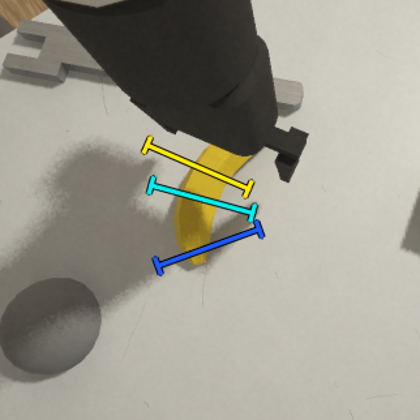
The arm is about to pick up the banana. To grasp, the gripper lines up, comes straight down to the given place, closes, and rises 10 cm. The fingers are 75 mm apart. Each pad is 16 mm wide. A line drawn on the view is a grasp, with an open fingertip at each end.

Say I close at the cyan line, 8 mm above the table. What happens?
It's held firmly, and lifts cleanly.
